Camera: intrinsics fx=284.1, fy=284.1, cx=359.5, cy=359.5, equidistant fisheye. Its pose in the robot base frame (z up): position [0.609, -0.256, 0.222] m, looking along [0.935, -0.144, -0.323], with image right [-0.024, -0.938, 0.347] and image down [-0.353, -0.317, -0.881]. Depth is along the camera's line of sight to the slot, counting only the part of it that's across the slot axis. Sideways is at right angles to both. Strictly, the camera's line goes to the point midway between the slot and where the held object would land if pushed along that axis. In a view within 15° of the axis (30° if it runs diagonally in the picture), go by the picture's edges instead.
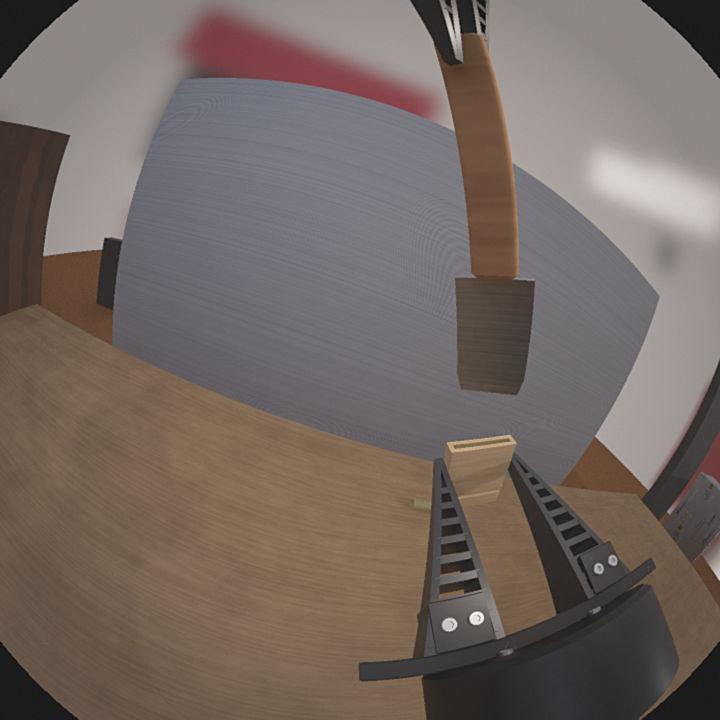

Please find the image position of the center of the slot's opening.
(483,443)

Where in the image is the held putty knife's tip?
(489,391)

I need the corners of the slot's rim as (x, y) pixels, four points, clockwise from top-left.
(452,445), (508,437), (511,441), (454,448)

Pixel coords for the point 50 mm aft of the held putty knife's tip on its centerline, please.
(494,268)

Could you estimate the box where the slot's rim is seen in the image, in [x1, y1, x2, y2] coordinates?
[452, 437, 511, 448]

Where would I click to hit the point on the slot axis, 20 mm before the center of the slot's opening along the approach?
(492,403)

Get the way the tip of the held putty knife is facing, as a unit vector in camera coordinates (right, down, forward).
[0.18, 0.84, 0.51]

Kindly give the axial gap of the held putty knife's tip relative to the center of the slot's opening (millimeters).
23.9 mm

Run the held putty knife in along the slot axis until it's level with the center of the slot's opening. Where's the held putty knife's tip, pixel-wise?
(478,439)

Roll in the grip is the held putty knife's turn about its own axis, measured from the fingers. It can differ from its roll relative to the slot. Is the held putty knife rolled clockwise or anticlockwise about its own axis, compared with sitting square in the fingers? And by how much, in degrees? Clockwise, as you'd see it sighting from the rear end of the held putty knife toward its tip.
anticlockwise, 24 degrees

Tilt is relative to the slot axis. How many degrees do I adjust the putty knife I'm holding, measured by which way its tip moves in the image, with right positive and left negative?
-3°

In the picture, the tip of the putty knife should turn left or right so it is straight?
left

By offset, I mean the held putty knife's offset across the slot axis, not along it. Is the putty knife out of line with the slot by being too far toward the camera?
No

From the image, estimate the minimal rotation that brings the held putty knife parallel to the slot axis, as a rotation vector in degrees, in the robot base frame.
[10, 9, -4]

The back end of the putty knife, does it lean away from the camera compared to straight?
No

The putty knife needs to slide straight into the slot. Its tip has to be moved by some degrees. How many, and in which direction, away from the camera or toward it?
14 degrees, toward the camera.

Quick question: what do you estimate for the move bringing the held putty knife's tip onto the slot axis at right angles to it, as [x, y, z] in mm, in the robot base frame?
[-2.9, -0.8, 0.3]

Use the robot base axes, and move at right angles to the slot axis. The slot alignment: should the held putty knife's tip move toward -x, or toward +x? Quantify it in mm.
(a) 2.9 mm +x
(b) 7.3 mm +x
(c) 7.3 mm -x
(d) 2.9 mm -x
d

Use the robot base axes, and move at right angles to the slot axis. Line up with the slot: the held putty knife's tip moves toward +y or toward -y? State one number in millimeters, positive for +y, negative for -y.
-0.8

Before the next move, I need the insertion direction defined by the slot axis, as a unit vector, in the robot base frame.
[0.00, -0.36, -0.93]

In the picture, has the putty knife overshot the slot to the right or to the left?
It has overshot to the left.

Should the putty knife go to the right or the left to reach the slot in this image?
The right

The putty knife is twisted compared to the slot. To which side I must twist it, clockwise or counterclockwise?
Counterclockwise
